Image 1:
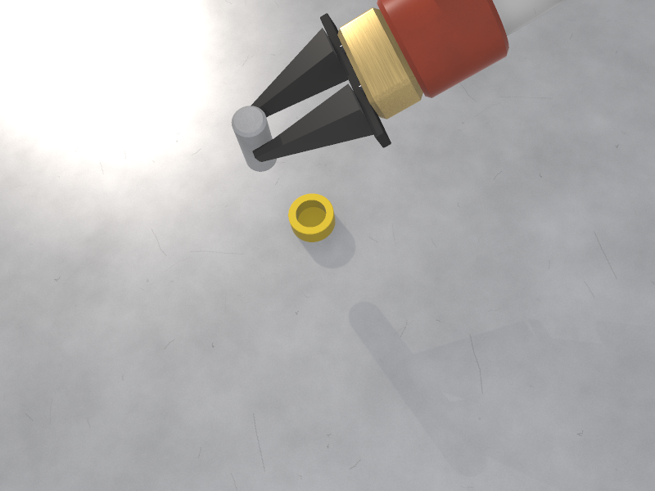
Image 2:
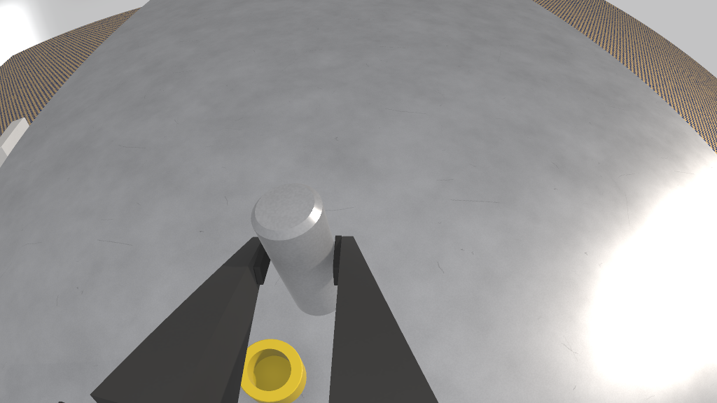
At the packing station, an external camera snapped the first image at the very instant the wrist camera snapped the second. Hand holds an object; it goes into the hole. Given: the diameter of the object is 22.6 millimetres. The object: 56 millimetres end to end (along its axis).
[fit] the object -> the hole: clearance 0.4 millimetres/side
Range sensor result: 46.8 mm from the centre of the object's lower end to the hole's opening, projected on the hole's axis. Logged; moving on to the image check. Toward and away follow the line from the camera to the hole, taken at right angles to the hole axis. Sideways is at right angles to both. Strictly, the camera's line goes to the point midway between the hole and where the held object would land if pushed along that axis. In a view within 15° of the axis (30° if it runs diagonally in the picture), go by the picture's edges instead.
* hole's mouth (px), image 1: (310, 213)
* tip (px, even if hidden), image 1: (261, 158)
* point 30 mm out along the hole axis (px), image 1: (305, 194)
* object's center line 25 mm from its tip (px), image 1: (256, 142)
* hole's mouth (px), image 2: (268, 369)
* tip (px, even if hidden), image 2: (320, 293)
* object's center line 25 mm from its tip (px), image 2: (307, 261)
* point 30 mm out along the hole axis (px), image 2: (253, 350)
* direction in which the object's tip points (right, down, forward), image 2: [0.11, 0.66, 0.74]
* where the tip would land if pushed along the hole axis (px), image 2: (329, 334)
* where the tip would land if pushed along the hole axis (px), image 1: (273, 190)

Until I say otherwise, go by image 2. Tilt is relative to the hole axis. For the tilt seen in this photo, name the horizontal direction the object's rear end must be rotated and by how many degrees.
Right, 6°

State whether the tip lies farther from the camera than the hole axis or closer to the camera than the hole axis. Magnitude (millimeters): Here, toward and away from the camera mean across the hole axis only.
4.6 mm farther

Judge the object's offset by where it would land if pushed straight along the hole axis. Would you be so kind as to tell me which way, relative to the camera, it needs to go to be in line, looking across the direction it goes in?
Toward the camera

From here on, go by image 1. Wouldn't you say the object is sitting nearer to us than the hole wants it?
No

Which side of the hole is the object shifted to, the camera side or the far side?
The far side, 29.6 mm.
